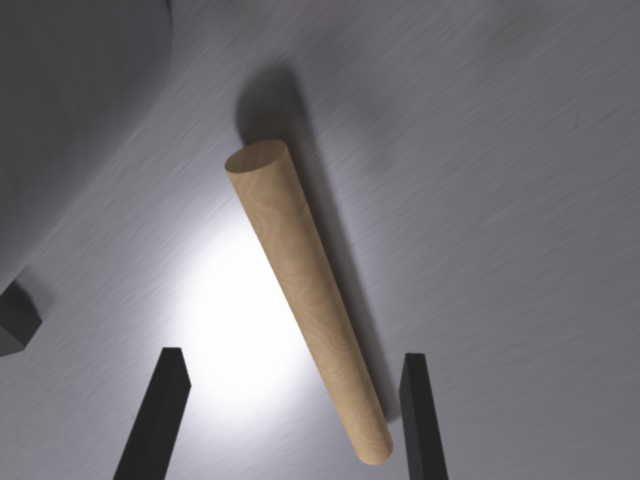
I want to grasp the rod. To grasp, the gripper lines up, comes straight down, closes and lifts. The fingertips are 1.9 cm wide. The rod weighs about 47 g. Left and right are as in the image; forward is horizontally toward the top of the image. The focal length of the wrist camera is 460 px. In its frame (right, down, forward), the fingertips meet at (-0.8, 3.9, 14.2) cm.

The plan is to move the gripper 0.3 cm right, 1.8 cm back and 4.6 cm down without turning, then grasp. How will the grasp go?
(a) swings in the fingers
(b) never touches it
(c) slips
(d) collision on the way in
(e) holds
c

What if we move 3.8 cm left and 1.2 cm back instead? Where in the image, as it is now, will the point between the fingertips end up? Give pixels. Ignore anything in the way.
(179, 387)
